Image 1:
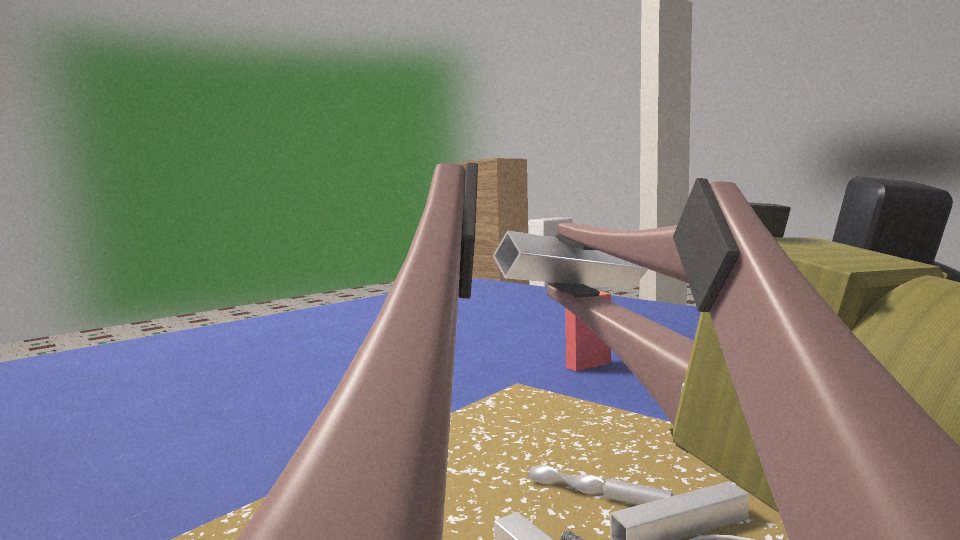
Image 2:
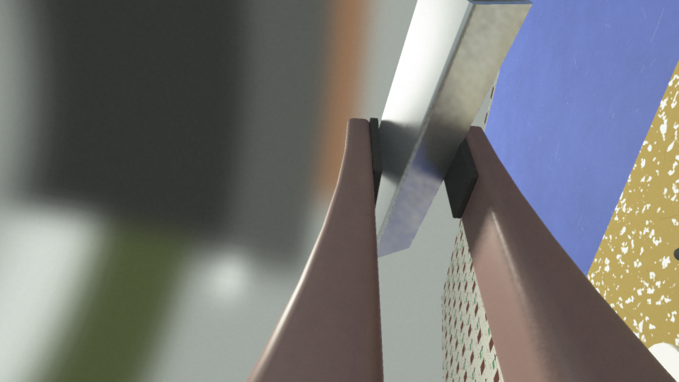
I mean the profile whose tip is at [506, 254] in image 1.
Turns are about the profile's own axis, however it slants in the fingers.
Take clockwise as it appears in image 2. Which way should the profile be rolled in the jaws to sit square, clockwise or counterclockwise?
Clockwise
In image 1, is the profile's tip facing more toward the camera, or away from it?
Toward
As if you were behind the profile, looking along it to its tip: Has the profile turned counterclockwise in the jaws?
Yes
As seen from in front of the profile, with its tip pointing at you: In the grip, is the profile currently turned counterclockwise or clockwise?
Clockwise
